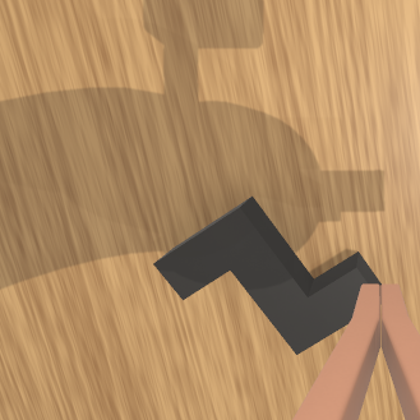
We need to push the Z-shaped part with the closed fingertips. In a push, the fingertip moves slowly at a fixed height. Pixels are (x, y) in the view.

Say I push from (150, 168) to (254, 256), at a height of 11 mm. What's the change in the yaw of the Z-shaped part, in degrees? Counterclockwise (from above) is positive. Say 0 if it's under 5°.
0
